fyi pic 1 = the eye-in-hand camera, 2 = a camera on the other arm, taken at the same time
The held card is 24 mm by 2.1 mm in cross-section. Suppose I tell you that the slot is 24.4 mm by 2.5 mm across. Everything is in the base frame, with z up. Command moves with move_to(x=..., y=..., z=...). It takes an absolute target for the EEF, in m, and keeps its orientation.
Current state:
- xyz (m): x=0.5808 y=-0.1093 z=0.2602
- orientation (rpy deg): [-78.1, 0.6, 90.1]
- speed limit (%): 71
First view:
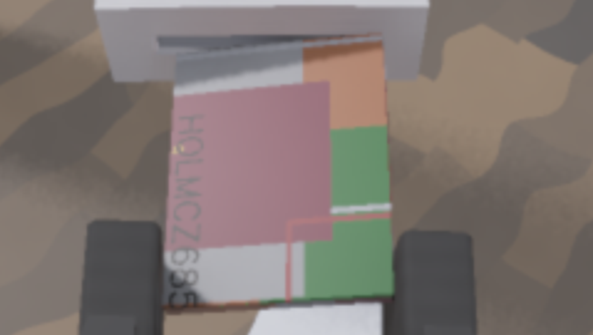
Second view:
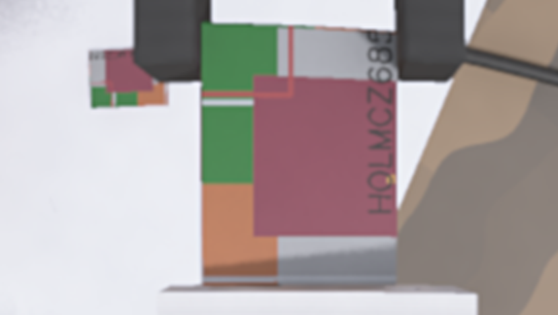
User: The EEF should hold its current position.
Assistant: move_to(x=0.5808, y=-0.1093, z=0.2602)

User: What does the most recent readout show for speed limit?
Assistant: 71%
